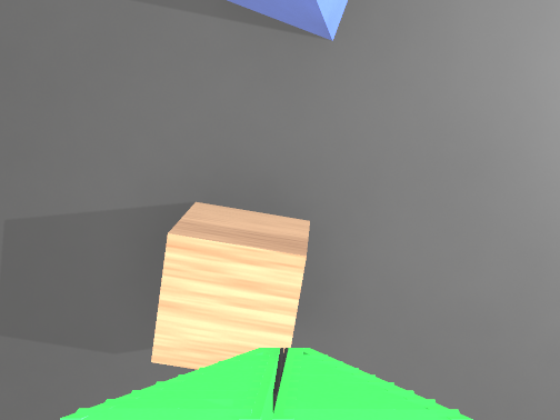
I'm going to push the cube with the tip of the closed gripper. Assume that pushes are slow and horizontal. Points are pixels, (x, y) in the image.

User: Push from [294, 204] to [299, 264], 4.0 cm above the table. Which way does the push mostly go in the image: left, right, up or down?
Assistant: down

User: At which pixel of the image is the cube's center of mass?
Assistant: [236, 286]

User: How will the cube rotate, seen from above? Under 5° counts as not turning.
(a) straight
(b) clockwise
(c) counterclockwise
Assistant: b
